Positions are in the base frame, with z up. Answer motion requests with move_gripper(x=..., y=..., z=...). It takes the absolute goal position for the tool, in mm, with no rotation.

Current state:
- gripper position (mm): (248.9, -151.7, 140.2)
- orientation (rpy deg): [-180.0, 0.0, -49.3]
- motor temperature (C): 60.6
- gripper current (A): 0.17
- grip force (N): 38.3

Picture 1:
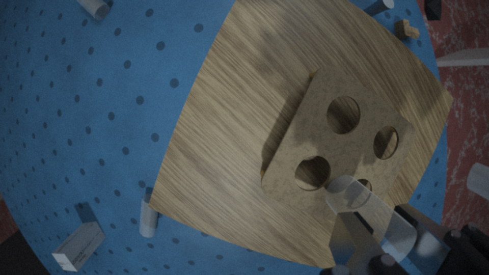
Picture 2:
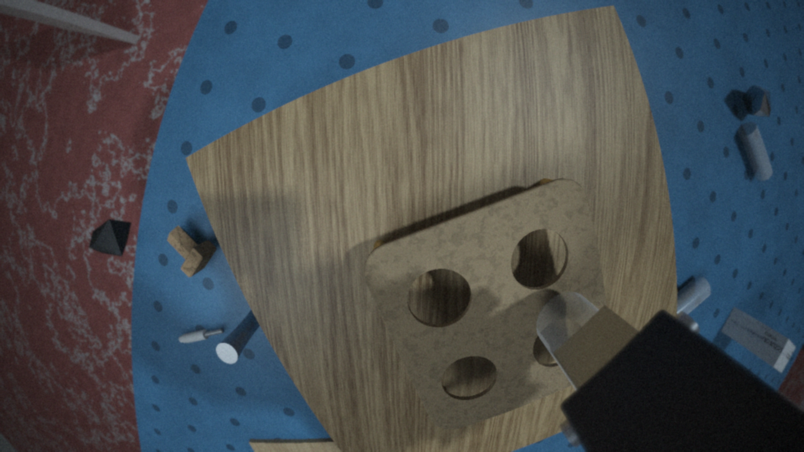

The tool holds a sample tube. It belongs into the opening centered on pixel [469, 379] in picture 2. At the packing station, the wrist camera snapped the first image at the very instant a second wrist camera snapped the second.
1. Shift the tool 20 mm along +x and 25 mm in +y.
move_gripper(x=268.9, y=-126.7, z=140.2)
